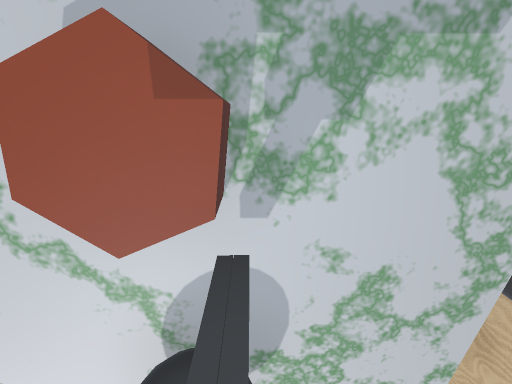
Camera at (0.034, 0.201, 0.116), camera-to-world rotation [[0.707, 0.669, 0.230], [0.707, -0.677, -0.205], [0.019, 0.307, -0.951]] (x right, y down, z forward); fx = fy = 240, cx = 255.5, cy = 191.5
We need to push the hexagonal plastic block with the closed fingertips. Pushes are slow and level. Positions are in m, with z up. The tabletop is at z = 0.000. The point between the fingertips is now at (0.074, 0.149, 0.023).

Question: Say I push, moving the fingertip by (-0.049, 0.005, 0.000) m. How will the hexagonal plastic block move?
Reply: It slides along with almost no turn.

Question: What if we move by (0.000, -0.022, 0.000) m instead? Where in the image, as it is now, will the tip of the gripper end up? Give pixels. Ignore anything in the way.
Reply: (201, 294)
